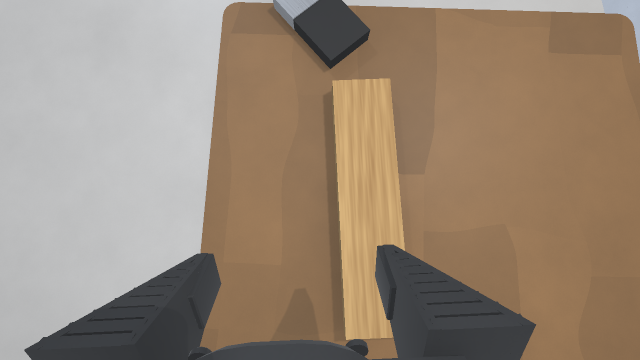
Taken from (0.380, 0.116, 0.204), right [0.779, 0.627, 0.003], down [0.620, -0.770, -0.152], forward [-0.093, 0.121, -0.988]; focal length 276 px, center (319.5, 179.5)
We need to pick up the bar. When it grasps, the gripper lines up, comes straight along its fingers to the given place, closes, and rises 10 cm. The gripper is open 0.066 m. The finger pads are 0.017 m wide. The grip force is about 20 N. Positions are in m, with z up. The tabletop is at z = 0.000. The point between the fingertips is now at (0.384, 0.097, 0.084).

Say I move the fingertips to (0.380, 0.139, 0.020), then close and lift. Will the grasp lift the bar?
No
